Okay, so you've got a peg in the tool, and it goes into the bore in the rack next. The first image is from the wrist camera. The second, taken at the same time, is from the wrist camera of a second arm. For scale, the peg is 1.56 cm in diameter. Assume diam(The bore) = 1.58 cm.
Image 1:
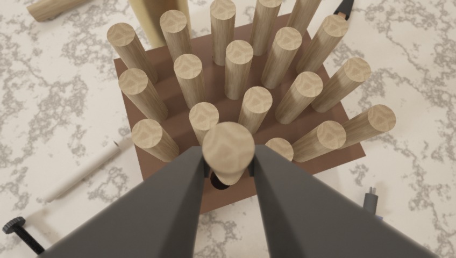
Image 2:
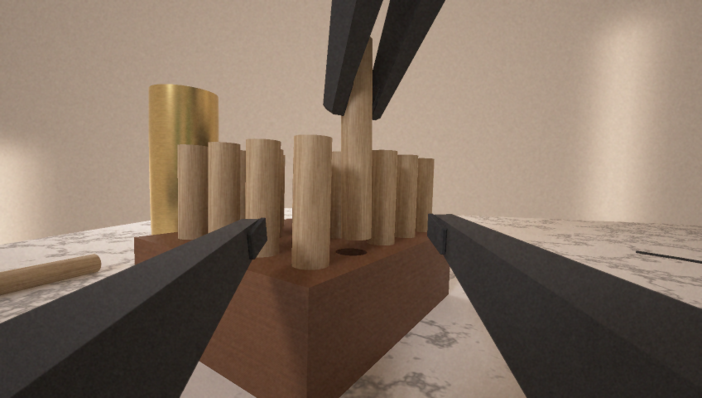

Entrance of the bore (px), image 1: [221, 178]
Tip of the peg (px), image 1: [229, 173]
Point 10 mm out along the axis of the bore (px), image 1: [221, 177]
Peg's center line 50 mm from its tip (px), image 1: [228, 165]
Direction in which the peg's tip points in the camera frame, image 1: [-0.01, 0.25, 0.97]
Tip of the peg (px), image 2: [356, 237]
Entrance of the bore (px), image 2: [351, 251]
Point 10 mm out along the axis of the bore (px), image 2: [351, 232]
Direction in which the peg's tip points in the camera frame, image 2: [0.00, 1.00, 0.08]
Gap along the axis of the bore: 6.4 mm
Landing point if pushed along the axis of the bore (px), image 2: [355, 249]
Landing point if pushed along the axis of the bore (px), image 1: [228, 174]
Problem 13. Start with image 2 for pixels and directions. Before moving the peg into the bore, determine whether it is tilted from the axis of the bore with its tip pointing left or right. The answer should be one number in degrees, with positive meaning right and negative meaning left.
+2
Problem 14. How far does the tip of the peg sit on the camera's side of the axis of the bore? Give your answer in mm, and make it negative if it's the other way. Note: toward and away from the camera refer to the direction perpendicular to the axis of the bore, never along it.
-5.4
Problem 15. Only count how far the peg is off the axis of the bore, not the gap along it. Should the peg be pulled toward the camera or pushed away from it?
pulled
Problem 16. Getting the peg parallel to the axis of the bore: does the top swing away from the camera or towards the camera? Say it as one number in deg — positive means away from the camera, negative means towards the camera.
+1
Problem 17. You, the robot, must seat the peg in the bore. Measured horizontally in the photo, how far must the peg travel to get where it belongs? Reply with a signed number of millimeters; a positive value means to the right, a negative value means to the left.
-2.3 mm
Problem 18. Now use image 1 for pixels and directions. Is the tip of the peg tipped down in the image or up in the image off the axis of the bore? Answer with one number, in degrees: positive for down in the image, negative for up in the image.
0
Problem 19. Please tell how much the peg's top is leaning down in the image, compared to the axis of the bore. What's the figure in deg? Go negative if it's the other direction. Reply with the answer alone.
0
